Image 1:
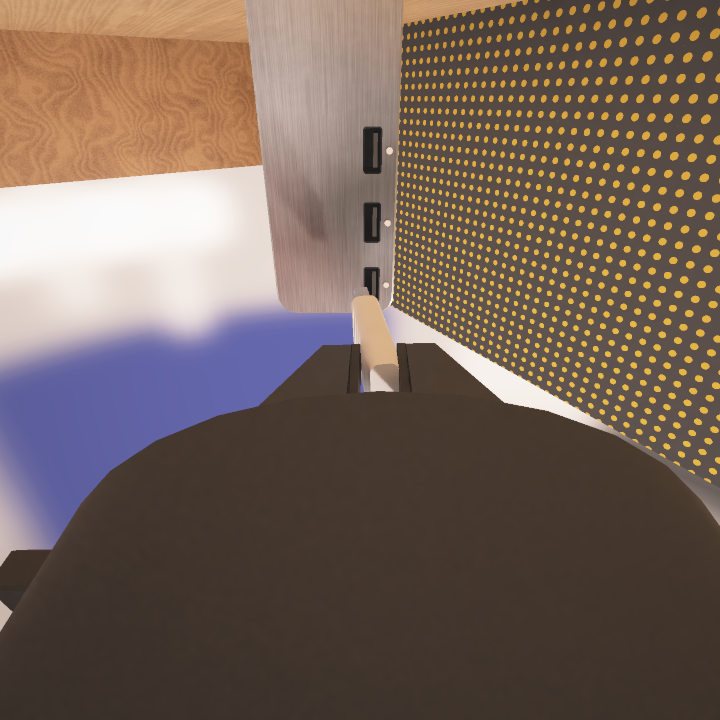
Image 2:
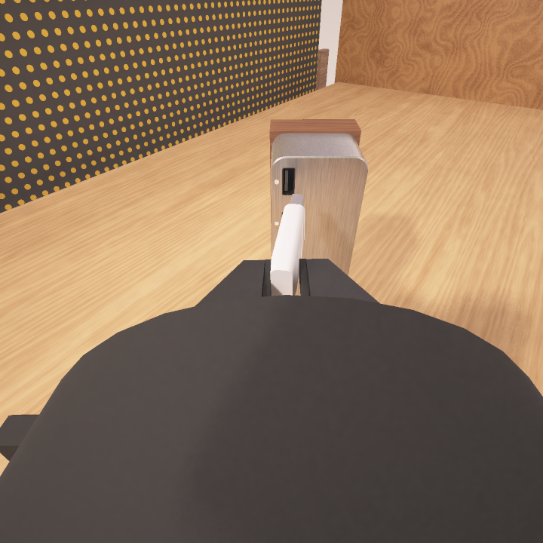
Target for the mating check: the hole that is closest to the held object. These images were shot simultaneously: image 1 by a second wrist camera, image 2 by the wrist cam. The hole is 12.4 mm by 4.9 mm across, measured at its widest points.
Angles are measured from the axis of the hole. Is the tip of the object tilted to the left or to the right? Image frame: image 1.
The tip is tilted to the left.
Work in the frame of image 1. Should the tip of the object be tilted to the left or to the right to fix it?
The tip should be tilted to the right.
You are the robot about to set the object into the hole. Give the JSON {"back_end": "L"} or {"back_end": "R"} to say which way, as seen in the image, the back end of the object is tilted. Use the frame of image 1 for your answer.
{"back_end": "R"}
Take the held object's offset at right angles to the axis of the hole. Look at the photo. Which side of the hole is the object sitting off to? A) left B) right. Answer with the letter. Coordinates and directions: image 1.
A
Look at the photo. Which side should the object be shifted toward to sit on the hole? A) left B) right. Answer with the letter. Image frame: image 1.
B
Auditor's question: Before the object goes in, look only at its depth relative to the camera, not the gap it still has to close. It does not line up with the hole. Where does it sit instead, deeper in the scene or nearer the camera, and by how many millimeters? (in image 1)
Nearer the camera, 1 mm
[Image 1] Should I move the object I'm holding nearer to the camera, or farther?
I should move it farther.
